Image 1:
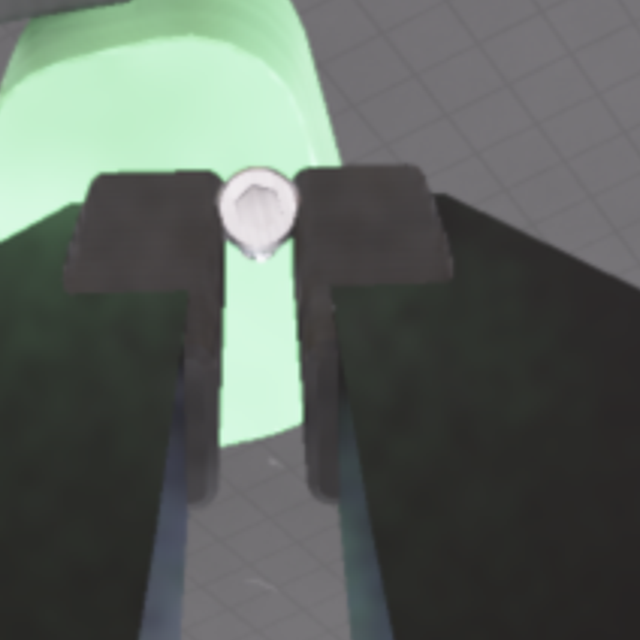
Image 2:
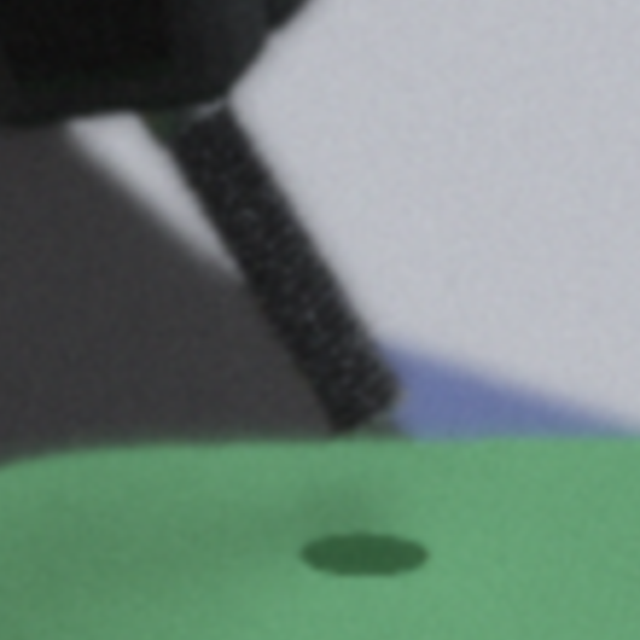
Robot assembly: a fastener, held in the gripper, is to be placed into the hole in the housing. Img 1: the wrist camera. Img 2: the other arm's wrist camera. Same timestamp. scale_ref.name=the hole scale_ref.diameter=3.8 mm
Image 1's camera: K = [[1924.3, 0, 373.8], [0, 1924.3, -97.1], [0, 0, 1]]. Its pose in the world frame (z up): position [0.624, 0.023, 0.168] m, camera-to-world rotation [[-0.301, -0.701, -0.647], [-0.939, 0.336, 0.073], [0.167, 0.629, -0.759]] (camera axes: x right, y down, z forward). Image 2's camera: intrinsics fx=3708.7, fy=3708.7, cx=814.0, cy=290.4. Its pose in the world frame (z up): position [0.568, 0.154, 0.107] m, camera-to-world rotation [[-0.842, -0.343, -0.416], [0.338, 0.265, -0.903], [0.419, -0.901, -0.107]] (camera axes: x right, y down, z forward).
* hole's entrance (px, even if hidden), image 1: [158, 233]
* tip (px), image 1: [258, 239]
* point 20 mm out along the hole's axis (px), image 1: [132, 399]
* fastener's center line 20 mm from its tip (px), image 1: [258, 209]
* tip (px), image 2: [373, 418]
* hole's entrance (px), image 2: [364, 555]
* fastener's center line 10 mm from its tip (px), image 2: [206, 142]
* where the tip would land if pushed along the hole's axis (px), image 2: [371, 483]
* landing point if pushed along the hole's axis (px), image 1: [259, 224]
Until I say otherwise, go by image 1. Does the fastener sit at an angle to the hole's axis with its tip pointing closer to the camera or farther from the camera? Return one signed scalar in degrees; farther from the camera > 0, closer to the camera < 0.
32
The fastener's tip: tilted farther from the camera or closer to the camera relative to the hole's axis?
farther
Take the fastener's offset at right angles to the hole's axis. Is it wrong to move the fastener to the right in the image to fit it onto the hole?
Yes
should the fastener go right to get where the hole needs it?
no
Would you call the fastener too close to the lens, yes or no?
Yes
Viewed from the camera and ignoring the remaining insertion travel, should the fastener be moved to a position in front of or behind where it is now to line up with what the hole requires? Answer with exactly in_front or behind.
behind
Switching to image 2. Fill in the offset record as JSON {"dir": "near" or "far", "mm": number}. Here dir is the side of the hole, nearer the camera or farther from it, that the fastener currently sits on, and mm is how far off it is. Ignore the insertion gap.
{"dir": "far", "mm": 7}
